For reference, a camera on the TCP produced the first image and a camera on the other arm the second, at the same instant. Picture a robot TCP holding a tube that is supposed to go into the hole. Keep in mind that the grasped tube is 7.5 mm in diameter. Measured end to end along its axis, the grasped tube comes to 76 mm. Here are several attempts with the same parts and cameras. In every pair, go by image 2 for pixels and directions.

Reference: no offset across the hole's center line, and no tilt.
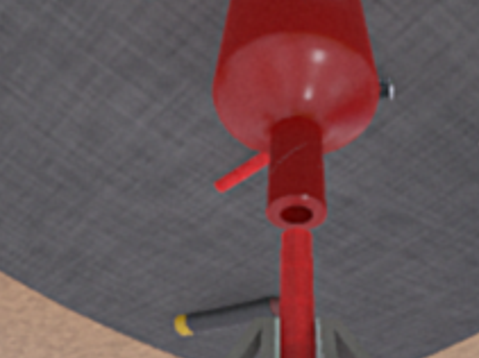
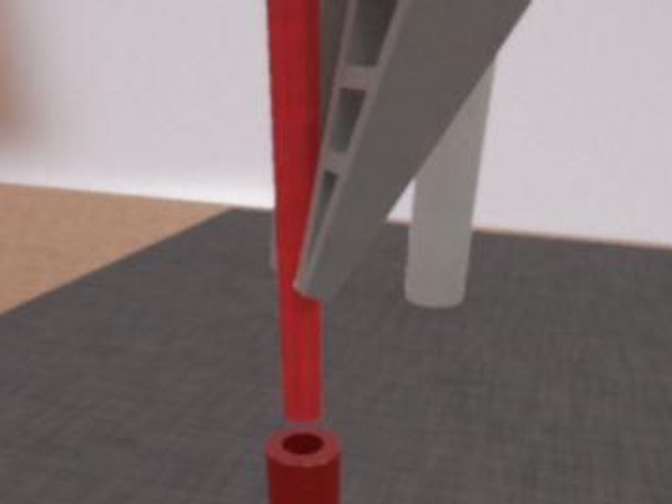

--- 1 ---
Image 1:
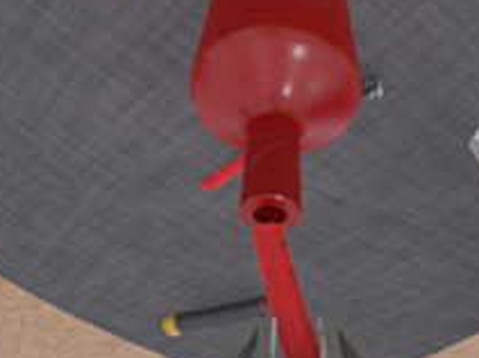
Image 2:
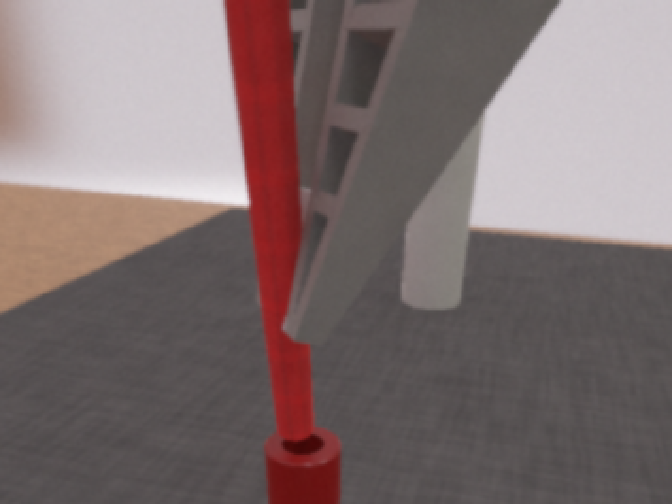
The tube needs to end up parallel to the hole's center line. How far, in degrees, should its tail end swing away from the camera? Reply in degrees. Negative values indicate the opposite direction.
+16
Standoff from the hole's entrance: 4.0 mm

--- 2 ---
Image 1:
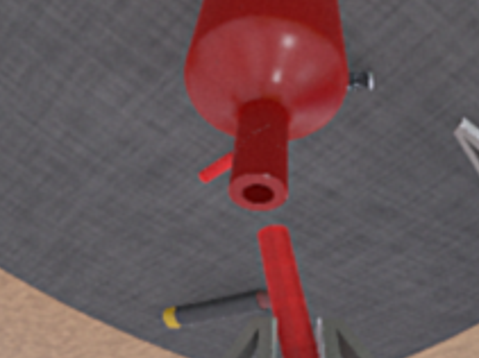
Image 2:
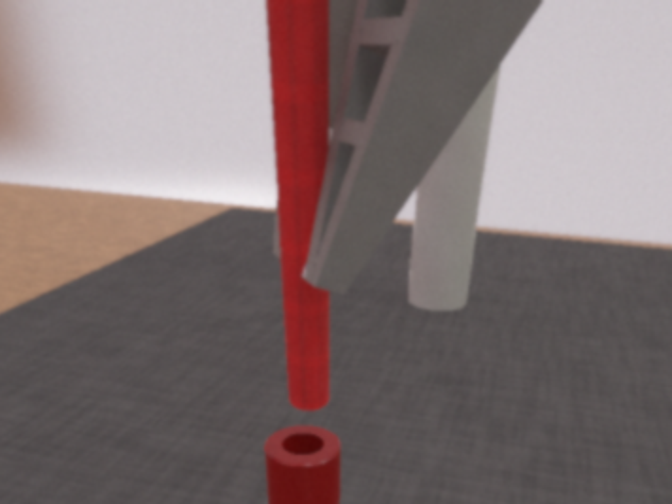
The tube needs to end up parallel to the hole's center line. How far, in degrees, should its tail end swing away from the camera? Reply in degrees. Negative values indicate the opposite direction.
+12
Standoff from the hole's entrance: 12.6 mm
